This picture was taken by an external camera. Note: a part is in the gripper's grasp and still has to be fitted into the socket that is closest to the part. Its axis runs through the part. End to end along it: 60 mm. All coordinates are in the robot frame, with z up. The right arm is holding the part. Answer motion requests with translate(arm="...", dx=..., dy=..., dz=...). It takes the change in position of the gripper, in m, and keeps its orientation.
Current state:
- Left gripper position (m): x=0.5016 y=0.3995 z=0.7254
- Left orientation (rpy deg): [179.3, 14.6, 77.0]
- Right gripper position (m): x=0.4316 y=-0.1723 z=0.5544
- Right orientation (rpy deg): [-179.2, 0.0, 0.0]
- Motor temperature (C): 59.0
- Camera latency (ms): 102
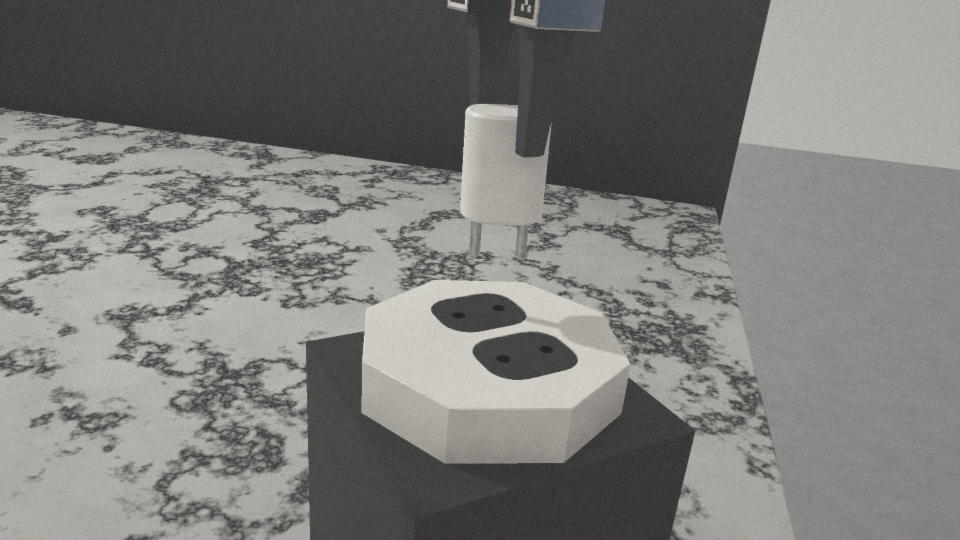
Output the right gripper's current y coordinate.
-0.1723 m
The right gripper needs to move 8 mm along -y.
translate(arm="right", dx=0.0000, dy=-0.0080, dz=0.0000)
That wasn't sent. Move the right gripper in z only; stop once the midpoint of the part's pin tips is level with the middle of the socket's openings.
translate(arm="right", dx=0.0000, dy=0.0000, dz=-0.0229)
